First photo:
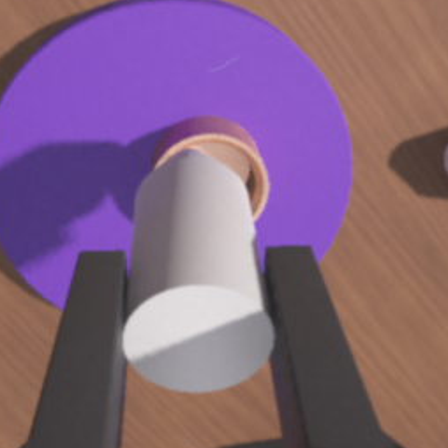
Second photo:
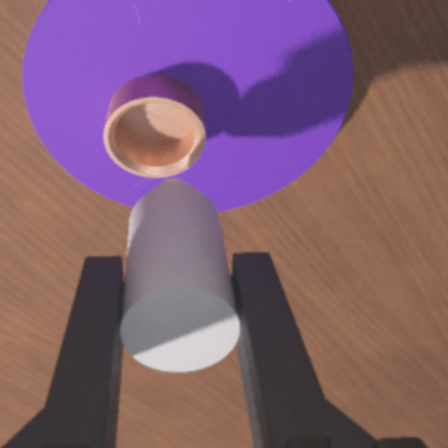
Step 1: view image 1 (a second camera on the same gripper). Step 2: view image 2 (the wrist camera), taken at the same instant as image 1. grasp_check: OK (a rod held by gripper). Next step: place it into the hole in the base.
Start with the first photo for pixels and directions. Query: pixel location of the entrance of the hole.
(209, 189)

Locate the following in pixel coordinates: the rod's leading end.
(189, 164)

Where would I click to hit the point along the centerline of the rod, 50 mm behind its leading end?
(197, 321)

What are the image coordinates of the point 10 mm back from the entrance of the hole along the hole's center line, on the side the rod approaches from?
(213, 207)

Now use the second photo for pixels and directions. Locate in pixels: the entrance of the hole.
(154, 140)

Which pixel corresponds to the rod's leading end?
(173, 191)

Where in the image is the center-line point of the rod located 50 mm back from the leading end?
(179, 316)

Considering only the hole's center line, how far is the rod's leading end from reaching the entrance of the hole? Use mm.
10.7 mm

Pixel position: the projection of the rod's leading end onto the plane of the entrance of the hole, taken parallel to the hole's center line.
(173, 169)

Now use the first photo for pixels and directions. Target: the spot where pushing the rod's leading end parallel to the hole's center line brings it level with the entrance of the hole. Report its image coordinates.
(187, 148)

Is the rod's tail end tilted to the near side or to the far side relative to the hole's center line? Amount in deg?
far side, 9°

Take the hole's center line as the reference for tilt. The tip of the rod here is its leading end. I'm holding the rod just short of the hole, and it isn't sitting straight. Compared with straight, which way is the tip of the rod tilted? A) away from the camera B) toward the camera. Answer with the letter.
B

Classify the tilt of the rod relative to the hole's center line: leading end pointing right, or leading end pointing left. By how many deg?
right, 3°

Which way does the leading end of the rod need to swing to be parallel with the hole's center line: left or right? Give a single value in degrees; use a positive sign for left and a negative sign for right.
3

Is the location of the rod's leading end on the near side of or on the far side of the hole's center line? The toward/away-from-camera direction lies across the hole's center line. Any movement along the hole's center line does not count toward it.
near side

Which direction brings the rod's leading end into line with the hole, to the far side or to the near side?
far side
